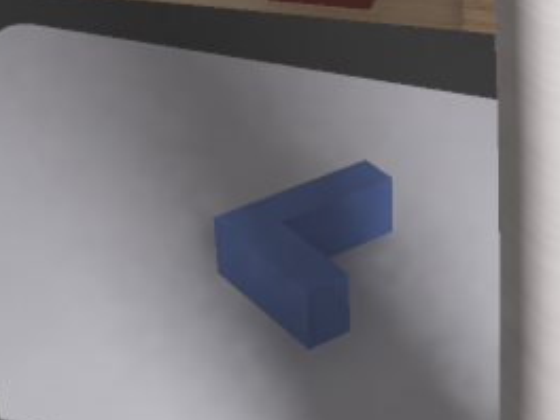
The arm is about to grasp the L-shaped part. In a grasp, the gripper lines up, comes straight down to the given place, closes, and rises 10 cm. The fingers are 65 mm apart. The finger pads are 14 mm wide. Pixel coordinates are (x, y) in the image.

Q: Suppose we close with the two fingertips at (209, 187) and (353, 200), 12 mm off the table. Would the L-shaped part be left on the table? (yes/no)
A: yes
